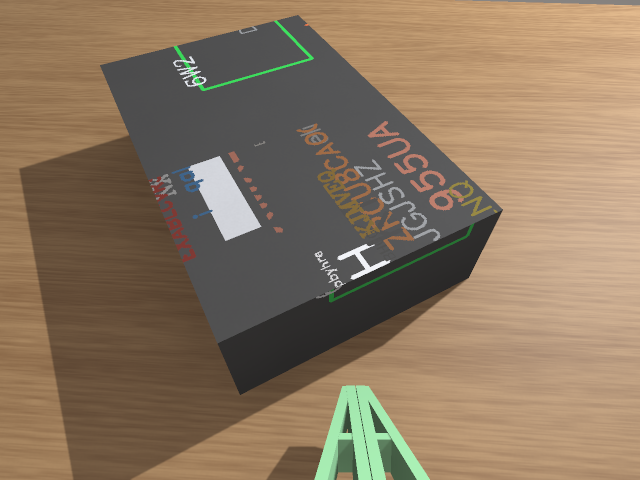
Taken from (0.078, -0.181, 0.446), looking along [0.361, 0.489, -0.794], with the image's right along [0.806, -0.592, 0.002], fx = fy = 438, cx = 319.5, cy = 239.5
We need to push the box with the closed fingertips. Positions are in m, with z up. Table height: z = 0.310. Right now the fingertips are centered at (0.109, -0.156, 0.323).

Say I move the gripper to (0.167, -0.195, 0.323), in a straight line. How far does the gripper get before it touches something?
All the way

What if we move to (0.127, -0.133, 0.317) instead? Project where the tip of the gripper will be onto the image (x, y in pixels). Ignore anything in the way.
(354, 314)

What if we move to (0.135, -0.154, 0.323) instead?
(418, 342)

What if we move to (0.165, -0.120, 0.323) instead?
(412, 225)
